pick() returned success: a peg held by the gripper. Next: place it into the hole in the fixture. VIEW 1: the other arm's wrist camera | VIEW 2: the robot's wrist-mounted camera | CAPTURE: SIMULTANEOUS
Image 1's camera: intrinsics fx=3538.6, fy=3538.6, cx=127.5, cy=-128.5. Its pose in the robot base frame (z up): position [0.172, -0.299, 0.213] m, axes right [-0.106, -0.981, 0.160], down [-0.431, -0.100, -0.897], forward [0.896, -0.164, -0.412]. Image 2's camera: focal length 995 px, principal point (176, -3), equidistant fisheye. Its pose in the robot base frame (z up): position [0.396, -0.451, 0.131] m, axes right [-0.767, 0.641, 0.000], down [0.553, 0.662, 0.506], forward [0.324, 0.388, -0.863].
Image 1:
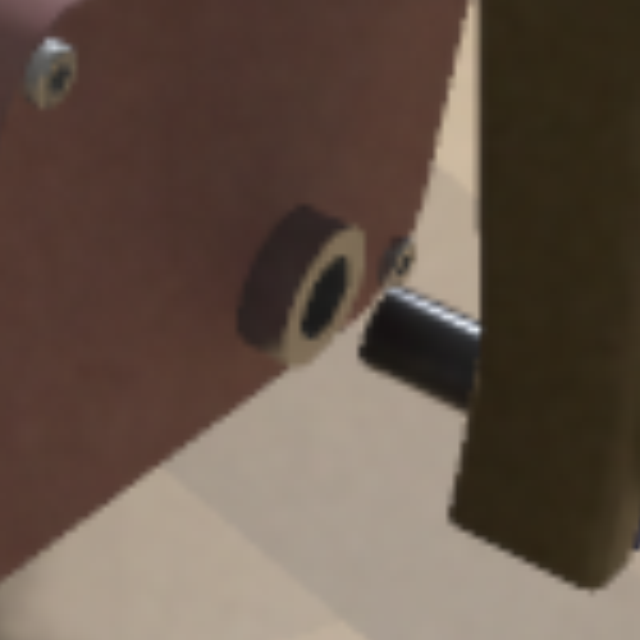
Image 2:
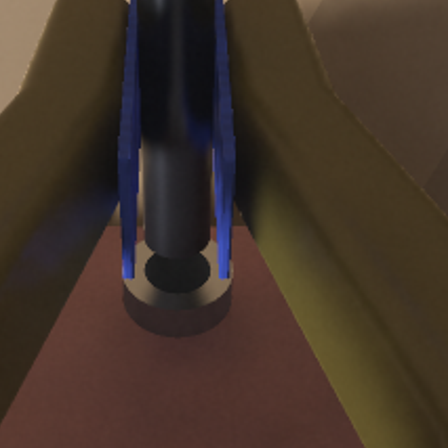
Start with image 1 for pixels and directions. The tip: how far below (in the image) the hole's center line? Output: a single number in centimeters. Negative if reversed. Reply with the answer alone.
0.00
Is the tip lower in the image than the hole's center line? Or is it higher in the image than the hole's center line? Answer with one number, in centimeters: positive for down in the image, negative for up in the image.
0.00
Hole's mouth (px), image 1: (326, 297)
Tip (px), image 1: (383, 324)
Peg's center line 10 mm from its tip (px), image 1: (474, 368)
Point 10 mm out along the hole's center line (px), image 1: (415, 340)
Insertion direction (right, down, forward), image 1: [-0.82, -0.35, 0.45]
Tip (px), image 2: (177, 235)
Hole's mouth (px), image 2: (177, 269)
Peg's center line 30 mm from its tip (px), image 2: (176, 38)
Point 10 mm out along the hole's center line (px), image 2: (177, 214)
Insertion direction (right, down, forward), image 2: [0.00, 0.86, 0.51]
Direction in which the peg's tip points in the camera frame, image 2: [0.00, 0.86, 0.51]
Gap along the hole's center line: 0.64 cm
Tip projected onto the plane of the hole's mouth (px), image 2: (177, 269)
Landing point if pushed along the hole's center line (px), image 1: (326, 297)
